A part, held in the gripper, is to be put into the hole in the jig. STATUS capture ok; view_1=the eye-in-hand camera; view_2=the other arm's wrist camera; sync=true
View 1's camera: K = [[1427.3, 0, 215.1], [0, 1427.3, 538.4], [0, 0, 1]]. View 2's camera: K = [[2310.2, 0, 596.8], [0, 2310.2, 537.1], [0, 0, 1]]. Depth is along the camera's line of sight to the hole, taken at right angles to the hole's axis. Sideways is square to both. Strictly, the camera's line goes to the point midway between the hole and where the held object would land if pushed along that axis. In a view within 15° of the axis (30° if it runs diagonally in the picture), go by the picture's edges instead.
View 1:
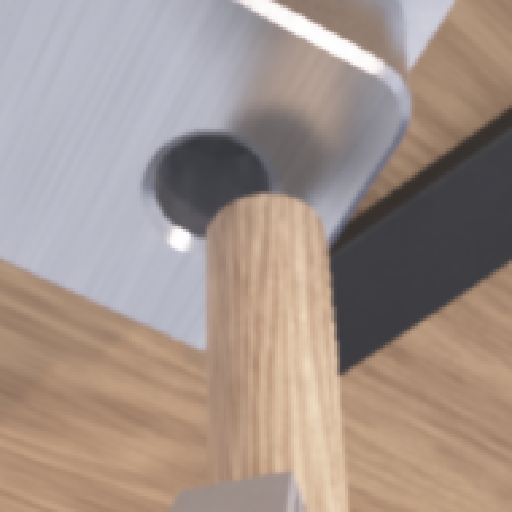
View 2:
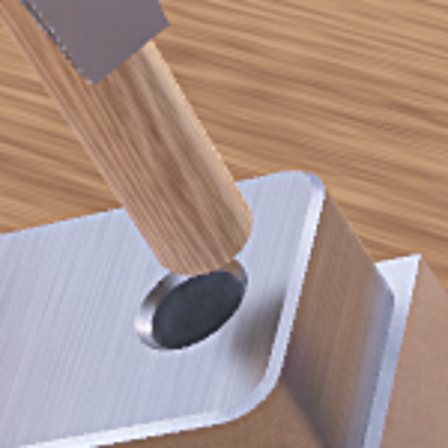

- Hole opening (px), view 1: [211, 195]
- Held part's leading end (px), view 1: [266, 241]
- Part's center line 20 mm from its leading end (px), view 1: [271, 368]
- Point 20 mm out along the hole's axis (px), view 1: [198, 289]
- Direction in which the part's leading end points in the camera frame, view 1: [-0.01, -0.81, 0.59]
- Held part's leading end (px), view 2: [203, 232]
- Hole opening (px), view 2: [191, 302]
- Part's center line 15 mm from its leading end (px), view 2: [158, 160]
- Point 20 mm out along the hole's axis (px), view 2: [114, 200]
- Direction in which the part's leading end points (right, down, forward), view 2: [0.24, 0.50, 0.83]
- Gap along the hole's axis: 9.1 mm
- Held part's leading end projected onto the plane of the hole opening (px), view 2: [236, 279]
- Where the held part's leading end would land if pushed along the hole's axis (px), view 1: [269, 200]

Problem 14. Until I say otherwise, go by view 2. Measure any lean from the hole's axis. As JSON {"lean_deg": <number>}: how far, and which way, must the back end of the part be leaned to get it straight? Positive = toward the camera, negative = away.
{"lean_deg": -11}

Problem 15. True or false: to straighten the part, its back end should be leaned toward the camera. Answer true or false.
false

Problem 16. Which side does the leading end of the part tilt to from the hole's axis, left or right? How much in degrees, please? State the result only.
3 degrees left
